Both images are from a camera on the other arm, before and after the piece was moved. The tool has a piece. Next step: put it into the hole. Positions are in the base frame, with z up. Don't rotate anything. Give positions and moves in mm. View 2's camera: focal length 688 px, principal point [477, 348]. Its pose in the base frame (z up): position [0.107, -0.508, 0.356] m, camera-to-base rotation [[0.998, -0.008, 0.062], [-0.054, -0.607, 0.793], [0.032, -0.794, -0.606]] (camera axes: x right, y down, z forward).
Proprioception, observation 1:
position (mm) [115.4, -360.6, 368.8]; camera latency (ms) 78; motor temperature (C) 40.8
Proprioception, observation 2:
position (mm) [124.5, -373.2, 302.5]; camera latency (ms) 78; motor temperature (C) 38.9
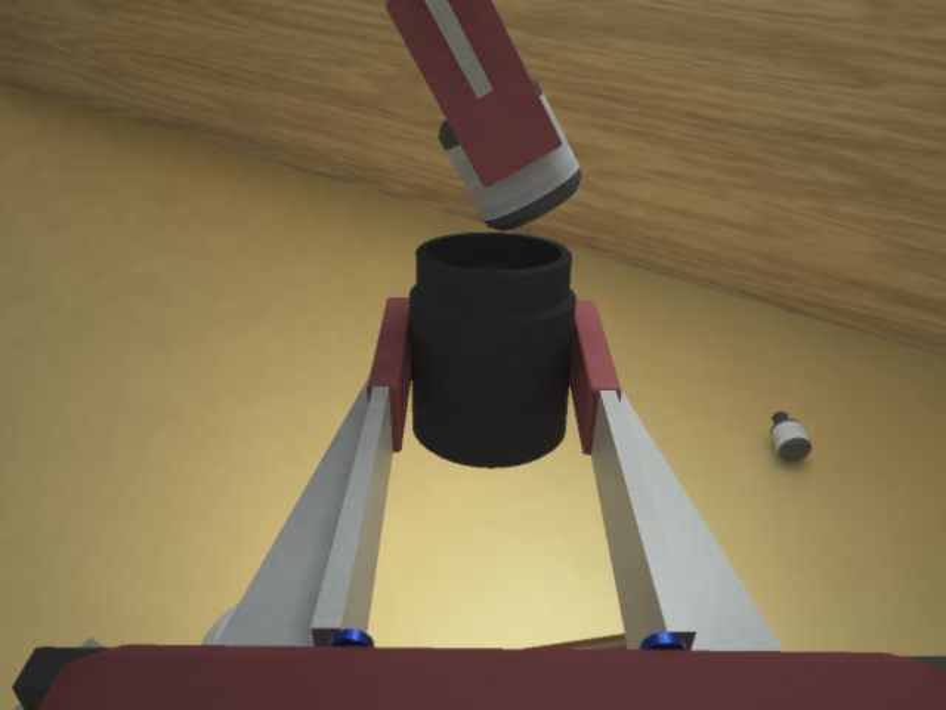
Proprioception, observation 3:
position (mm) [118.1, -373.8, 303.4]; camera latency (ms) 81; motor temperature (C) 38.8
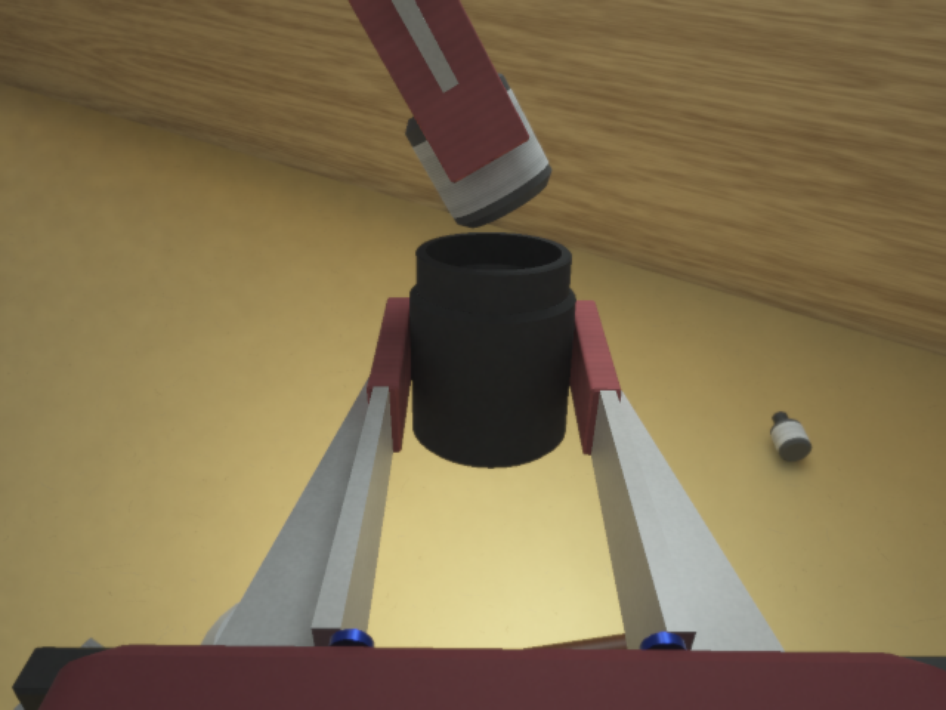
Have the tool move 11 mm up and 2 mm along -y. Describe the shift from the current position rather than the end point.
[0.0, -2.0, 11.0]

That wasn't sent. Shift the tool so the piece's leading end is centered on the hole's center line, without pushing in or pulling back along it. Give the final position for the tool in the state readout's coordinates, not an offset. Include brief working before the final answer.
Now at [118.1, -373.8, 303.4]
Move by [-2.9, -2.2, 0.6]
x: 118.1 - 2.9 = 115.2
y: -373.8 - 2.2 = -376.0
z: 303.4 + 0.6 = 304.0
Answer: [115.2, -376.0, 304.0]

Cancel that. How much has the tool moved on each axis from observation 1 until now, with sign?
[2.7, -13.2, -65.4]
